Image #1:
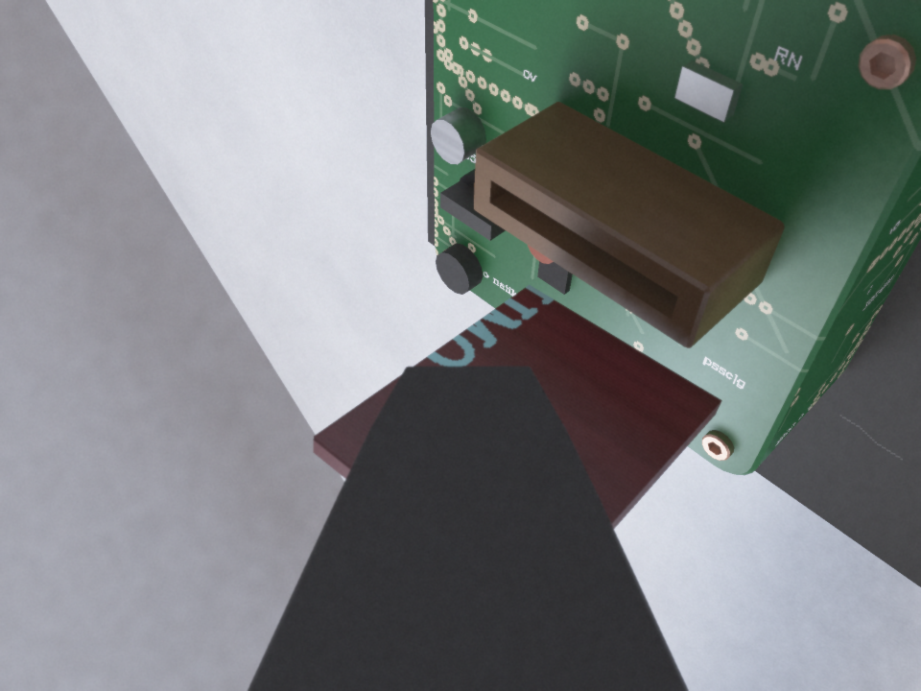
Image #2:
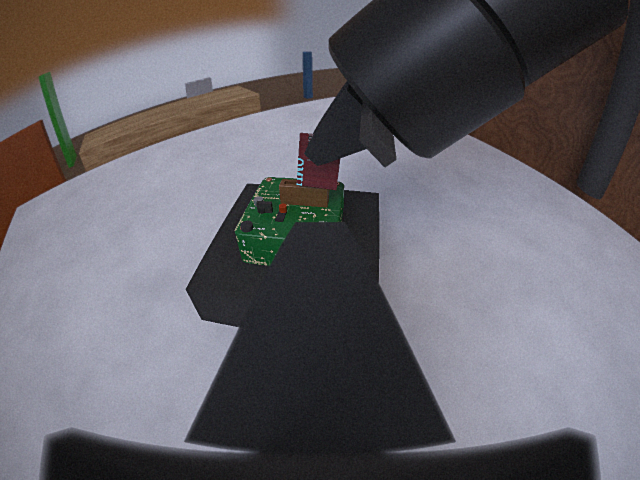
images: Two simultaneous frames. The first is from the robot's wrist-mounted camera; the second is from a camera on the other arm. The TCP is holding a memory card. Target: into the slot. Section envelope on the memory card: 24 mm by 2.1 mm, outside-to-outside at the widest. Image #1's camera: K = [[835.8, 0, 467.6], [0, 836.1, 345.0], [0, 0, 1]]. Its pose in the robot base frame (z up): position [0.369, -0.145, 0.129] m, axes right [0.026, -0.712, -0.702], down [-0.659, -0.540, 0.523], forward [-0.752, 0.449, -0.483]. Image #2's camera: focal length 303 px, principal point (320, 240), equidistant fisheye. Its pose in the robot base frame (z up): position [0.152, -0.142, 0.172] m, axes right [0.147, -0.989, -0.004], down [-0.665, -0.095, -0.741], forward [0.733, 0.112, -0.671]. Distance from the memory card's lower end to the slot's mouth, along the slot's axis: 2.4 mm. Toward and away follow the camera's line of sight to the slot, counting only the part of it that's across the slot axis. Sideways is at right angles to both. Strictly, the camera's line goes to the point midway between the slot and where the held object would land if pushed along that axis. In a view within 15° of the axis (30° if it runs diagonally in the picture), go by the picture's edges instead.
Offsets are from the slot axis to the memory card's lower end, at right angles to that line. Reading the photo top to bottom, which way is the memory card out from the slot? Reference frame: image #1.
Toward the bottom
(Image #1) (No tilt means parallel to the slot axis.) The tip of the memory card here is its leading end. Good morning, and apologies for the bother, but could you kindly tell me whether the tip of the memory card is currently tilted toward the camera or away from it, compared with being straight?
Away
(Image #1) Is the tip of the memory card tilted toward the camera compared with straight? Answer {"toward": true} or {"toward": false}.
{"toward": false}
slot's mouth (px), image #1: (576, 246)
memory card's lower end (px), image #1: (618, 345)
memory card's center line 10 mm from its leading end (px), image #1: (565, 392)
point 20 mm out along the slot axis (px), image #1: (440, 345)
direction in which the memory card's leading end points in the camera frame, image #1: [0.64, -0.46, 0.62]
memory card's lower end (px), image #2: (316, 186)
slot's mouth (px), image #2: (304, 183)
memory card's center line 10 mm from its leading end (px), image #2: (317, 171)
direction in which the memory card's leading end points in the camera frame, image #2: [-0.09, 0.82, 0.56]
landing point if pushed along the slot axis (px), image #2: (316, 190)
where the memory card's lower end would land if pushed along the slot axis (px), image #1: (632, 333)
